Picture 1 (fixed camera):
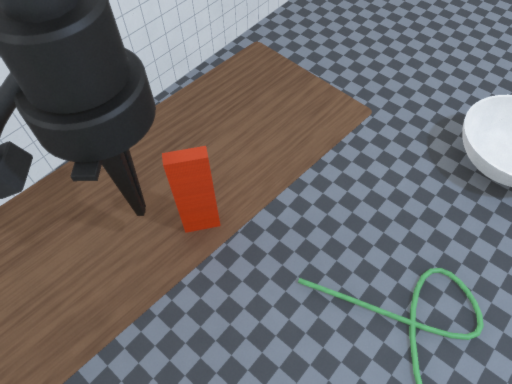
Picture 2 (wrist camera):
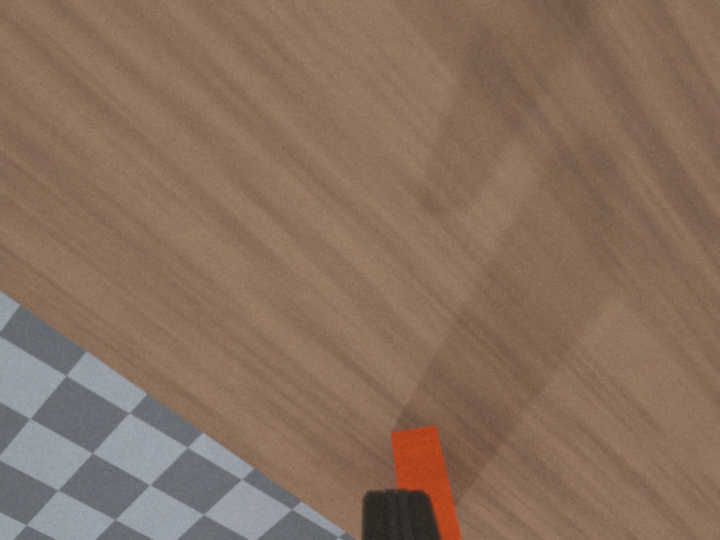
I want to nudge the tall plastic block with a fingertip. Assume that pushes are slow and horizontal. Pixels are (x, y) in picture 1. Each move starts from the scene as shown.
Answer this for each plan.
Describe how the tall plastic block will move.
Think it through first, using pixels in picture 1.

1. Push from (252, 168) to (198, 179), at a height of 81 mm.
Center of mass: (194, 193)
The push is 81 mm up, and the edge of the base is 19 mm past the center of mass.
Tipping takes table friction over about 0.2, and most tables have more.
Answer: It starts to tip over.

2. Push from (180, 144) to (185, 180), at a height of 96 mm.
Center of mass: (194, 193)
The push is 96 mm up, and the edge of the base is 7 mm past the center of mass.
Tipping takes table friction over about 0.1, and most tables have more.
Answer: It starts to tip over.
